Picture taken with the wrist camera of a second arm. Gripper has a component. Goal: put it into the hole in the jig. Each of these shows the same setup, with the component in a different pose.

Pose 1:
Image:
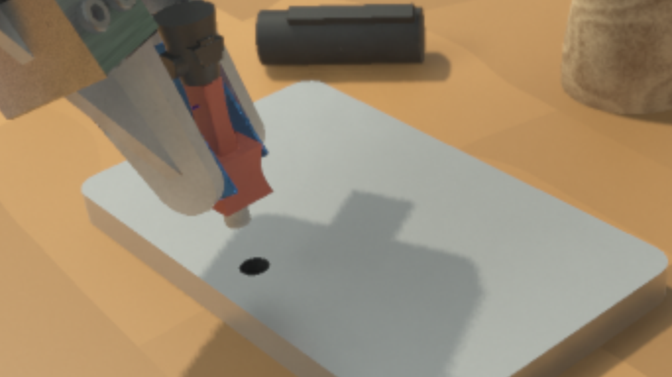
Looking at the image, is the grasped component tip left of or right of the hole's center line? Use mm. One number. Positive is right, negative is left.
-1
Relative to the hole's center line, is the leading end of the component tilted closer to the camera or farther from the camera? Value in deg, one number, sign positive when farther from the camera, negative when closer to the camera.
-3
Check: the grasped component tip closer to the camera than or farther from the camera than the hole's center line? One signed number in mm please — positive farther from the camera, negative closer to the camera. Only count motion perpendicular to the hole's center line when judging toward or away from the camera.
0
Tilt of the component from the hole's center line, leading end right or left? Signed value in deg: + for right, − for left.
+3
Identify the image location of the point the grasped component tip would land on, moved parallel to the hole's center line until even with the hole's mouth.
(247, 268)

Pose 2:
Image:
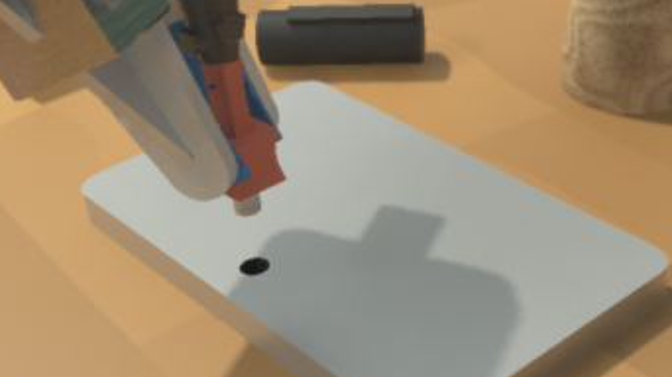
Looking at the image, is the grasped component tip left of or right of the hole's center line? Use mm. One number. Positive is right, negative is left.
+1
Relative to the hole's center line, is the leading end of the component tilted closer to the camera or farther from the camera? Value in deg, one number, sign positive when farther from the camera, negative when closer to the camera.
-4
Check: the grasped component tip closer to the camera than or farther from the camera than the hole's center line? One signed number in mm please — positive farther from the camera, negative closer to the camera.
-5
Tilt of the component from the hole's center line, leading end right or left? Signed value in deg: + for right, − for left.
0
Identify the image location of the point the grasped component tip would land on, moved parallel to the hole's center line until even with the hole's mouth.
(260, 279)

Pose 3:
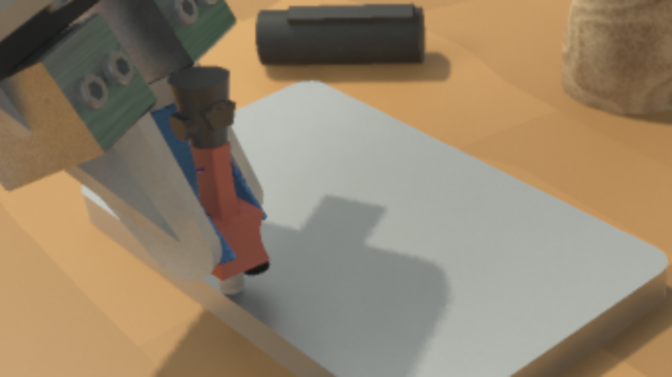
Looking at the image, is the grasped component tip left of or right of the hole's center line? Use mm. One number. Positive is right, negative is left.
-5
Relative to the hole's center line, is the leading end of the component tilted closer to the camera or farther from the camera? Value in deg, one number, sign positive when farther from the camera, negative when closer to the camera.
-6
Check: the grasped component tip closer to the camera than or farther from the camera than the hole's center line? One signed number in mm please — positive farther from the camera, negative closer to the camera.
-7
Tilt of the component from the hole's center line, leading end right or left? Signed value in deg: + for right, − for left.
-2
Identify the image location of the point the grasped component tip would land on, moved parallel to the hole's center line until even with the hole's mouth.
(232, 291)

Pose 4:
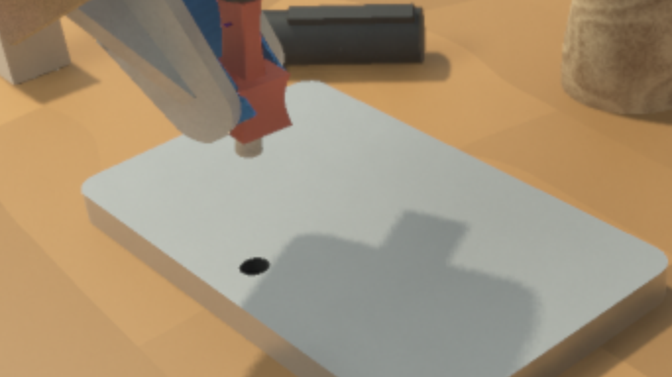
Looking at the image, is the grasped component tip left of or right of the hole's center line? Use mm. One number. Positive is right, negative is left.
+3
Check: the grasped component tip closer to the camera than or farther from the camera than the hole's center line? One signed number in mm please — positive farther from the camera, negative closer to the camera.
-2
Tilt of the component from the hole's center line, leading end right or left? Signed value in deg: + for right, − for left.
-5
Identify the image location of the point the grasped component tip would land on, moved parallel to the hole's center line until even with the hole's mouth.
(269, 269)

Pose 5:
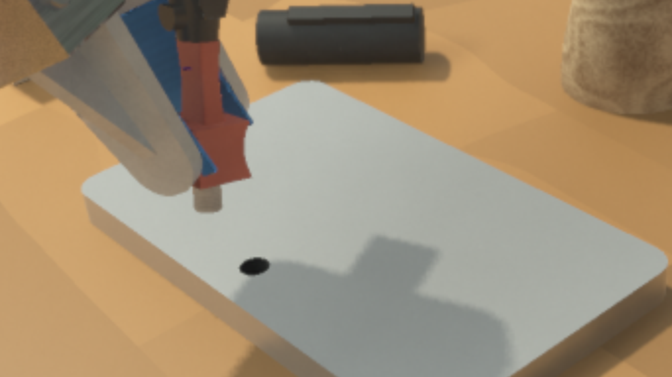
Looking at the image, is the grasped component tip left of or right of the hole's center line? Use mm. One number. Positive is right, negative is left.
-6
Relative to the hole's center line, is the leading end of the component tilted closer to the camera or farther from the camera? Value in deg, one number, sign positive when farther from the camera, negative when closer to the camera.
-13
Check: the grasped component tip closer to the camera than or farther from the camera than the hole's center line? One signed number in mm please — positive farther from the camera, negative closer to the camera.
-10
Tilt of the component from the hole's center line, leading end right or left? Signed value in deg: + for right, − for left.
-7
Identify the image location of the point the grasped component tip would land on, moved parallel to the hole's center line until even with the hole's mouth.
(227, 302)

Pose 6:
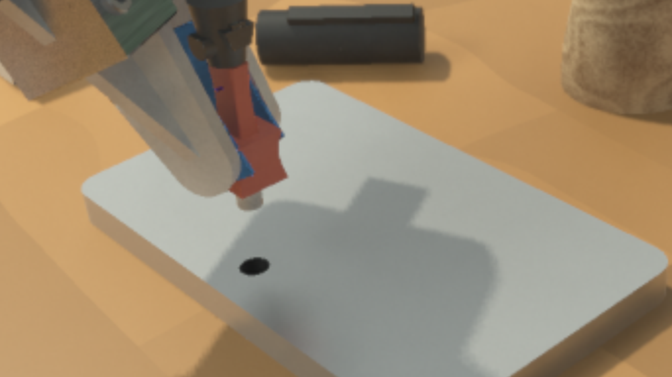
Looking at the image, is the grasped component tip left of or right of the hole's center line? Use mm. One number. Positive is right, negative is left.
+1
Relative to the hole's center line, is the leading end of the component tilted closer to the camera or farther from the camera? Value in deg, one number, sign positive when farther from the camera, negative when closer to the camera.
-1
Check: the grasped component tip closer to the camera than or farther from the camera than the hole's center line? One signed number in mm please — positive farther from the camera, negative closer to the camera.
+4
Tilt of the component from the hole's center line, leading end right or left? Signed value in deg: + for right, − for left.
-1
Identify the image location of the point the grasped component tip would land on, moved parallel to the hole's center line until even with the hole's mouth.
(259, 254)

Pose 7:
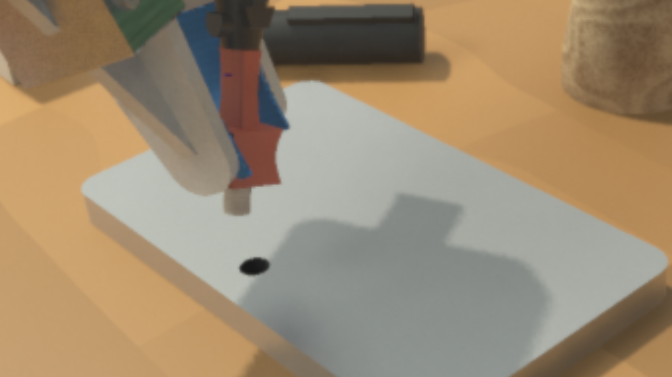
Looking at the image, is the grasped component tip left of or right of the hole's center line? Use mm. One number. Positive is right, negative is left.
-1
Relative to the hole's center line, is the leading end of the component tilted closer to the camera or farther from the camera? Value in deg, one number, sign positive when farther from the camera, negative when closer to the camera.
-18
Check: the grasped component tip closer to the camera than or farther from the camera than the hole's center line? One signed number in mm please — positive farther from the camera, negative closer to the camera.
-4
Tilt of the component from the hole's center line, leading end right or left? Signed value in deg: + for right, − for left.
-11
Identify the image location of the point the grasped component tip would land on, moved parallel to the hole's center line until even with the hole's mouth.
(249, 278)

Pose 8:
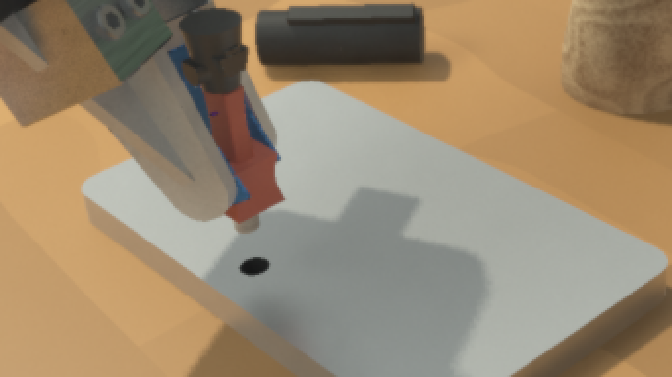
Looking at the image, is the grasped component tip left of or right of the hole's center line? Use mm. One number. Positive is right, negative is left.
0
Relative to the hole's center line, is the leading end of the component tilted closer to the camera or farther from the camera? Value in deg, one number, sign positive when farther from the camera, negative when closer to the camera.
0
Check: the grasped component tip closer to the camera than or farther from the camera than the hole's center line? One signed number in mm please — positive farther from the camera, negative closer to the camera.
0
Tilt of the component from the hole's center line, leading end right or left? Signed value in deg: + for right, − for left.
0
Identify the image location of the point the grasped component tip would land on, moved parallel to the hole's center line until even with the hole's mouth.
(254, 266)
